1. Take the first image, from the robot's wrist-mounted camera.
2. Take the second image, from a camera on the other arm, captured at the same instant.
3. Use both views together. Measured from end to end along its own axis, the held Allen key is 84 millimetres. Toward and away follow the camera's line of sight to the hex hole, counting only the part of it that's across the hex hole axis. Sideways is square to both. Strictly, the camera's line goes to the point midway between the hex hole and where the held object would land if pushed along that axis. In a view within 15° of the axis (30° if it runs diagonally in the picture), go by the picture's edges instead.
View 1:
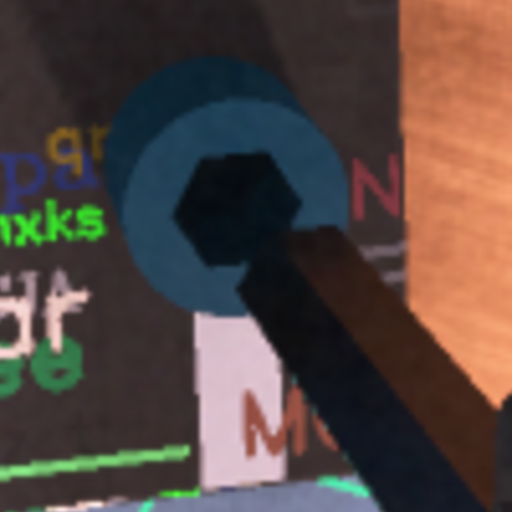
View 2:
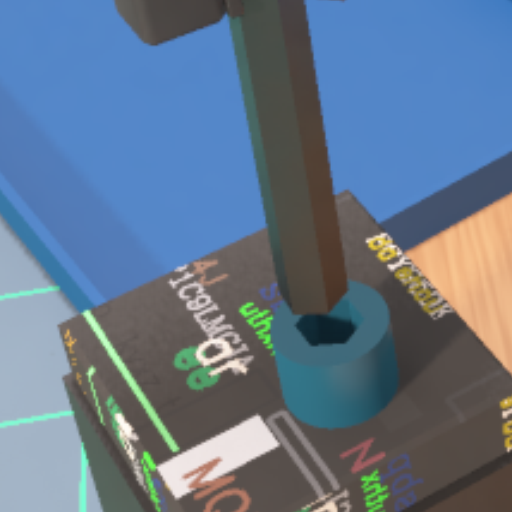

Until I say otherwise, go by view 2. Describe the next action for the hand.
Swing the held Allen key's rear end 3.8° away from the camera, pivoting on its tip. Roll it 3.1° counterclockwise, as seen from its rear end. Move the held Allen key 0.14 cm right and 0.34 cm away from the camera. Then slide it straight in.

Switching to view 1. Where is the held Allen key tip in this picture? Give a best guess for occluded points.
[299, 281]

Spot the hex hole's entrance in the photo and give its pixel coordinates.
[237, 209]

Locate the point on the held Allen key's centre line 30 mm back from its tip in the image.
[440, 465]

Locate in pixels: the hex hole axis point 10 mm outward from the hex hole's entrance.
[262, 254]

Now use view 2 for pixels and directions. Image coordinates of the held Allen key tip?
[314, 293]

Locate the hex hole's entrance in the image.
[329, 322]

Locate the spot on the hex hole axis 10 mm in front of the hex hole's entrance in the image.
[320, 272]

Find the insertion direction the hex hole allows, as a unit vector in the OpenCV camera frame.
[0.06, 0.81, 0.58]

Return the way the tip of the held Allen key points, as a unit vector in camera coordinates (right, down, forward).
[0.03, 0.77, 0.63]

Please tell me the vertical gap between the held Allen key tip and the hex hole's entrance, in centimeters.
0.96 cm

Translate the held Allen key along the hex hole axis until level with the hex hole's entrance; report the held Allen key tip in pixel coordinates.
[323, 340]

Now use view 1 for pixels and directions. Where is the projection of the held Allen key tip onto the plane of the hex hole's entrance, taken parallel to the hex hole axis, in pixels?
[273, 237]
